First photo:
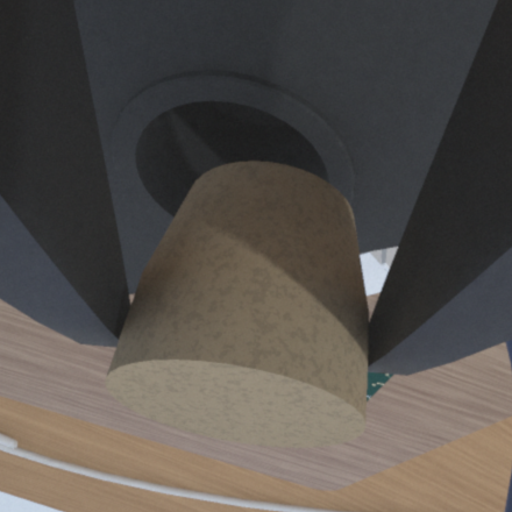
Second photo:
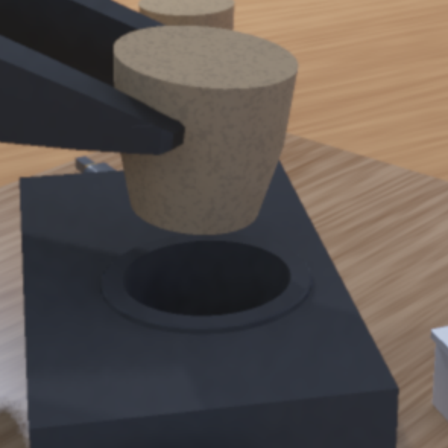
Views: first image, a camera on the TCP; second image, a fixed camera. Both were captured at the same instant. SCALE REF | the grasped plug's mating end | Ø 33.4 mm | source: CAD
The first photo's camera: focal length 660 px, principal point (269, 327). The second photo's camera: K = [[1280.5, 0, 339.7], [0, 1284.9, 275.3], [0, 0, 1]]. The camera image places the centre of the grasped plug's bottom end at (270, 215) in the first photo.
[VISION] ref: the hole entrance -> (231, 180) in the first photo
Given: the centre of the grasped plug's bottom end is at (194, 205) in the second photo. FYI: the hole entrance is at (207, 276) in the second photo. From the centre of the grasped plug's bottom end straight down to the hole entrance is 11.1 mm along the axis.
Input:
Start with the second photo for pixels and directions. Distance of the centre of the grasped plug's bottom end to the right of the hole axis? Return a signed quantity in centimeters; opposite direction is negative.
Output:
-0.20

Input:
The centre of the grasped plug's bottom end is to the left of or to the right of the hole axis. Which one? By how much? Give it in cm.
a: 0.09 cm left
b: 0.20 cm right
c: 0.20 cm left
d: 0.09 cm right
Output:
c

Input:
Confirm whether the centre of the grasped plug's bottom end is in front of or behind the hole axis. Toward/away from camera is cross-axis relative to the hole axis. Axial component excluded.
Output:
behind

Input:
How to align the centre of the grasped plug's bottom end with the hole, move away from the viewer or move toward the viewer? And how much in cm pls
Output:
toward, 0.99 cm

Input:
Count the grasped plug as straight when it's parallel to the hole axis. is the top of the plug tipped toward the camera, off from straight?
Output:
yes

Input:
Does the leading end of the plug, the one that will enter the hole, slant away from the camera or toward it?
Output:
away

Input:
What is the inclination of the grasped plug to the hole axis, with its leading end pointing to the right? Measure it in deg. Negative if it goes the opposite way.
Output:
-6

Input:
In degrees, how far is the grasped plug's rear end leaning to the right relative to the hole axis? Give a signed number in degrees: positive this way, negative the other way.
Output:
6
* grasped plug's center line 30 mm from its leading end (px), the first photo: (237, 397)
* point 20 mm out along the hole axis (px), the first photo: (208, 274)
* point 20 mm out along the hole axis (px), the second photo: (204, 183)
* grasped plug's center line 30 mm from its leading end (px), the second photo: (206, 64)
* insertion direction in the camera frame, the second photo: [-0.02, 0.89, 0.45]
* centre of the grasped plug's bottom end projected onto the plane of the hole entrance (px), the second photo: (196, 255)
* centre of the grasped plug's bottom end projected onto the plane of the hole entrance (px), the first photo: (281, 163)

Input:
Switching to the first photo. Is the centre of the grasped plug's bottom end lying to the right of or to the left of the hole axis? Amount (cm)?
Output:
right, 0.75 cm

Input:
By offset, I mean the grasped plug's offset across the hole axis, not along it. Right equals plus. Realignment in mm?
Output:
-7.5 mm
